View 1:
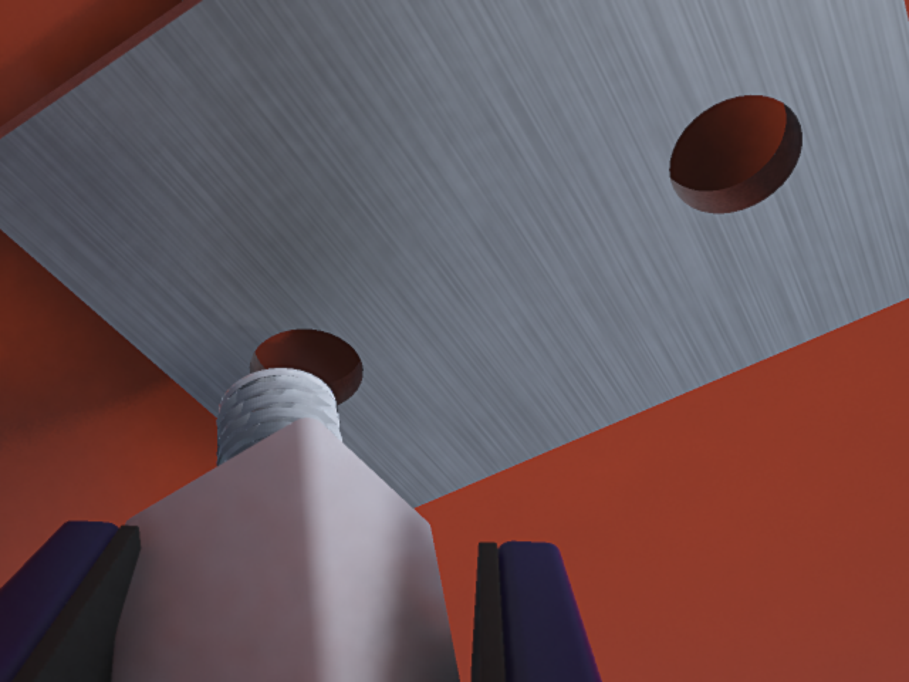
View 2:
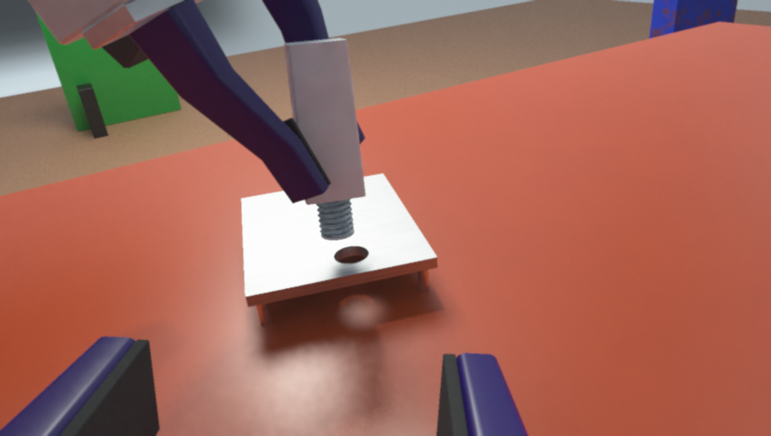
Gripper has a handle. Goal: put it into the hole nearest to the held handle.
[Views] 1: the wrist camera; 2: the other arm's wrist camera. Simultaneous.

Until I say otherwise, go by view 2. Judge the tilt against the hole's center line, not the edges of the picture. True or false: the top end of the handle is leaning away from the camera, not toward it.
True
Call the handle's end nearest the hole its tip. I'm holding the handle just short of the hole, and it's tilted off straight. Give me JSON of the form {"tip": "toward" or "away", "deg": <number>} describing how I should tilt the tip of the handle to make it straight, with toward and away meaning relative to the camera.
{"tip": "away", "deg": 7}
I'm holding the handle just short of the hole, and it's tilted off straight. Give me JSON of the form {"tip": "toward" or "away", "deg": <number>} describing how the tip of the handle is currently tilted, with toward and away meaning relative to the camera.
{"tip": "toward", "deg": 7}
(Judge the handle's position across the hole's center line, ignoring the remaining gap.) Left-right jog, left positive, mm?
-4.9 mm
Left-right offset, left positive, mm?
4.9 mm
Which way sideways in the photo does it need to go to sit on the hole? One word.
right
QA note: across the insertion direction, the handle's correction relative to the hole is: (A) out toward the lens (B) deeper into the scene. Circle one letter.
B
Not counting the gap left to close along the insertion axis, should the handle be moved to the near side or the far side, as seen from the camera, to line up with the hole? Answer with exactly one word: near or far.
far
